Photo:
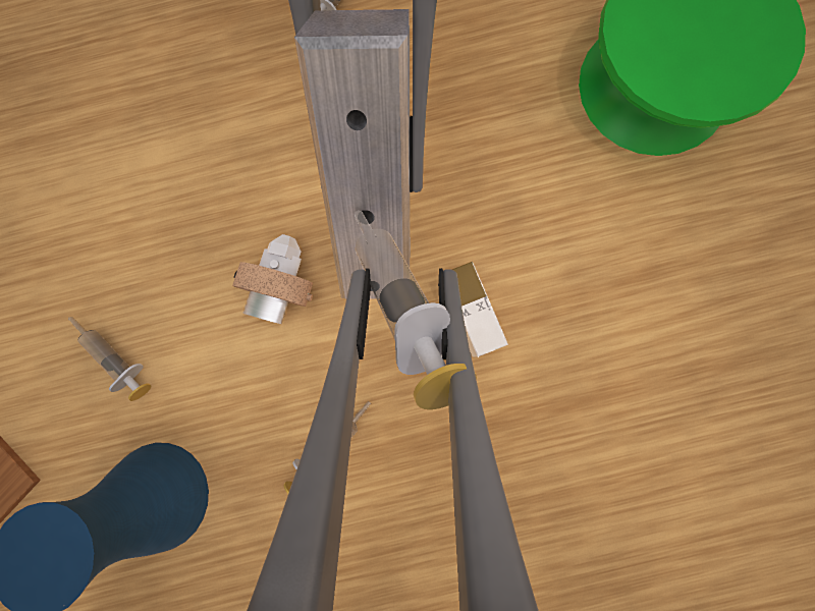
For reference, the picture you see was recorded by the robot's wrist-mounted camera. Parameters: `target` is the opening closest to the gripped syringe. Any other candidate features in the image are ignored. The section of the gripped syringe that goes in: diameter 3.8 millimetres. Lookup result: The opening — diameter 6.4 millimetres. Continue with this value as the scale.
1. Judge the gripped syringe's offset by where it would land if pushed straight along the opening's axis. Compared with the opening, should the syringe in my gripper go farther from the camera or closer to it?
It should go farther from the camera.
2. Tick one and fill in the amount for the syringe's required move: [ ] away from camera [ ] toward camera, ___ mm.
Away from camera, 1.8 mm
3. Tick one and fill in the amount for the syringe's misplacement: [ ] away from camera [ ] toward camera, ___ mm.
Toward camera, 1.8 mm
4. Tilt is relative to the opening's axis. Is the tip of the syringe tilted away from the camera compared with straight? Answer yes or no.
yes
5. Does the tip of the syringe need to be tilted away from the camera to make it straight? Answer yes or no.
no
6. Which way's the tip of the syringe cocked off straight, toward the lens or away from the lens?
Away
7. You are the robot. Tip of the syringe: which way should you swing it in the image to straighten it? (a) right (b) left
a
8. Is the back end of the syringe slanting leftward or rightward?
It slants rightward.
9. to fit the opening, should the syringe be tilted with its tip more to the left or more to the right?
right
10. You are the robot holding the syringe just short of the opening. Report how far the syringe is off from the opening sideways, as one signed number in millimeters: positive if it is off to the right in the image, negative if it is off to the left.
-2.9 mm
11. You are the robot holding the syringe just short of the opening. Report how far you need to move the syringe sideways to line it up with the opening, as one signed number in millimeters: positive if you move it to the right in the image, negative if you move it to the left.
+2.9 mm
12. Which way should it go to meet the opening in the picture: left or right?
Right
